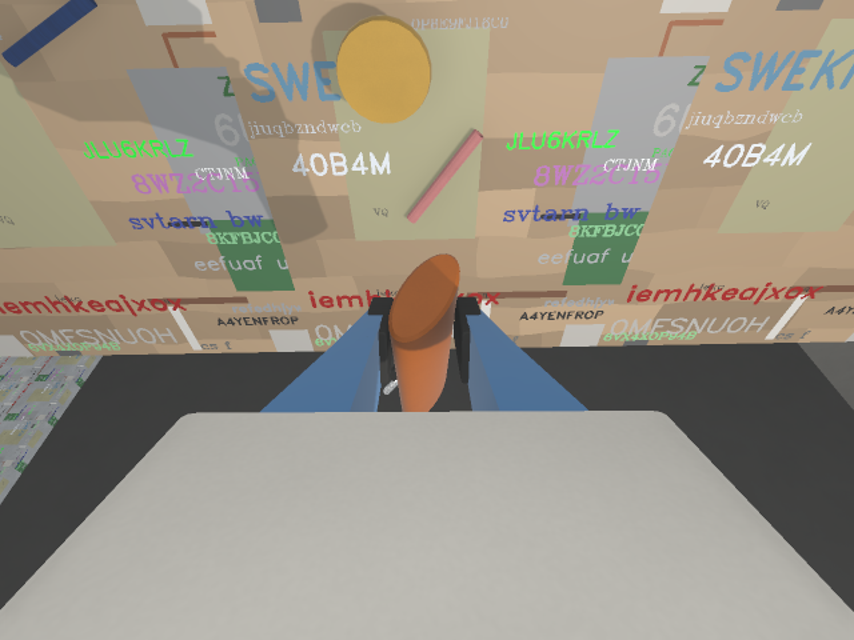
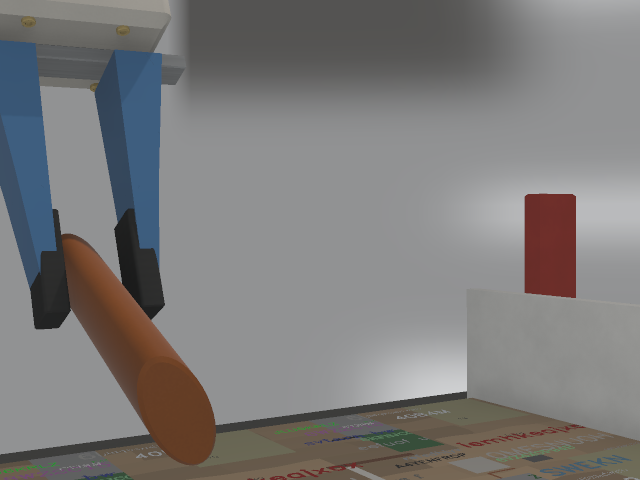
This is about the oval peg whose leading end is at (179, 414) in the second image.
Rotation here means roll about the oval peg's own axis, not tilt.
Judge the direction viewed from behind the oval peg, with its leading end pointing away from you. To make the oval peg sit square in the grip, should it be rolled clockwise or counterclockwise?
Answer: counterclockwise
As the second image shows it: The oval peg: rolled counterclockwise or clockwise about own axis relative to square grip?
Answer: counterclockwise
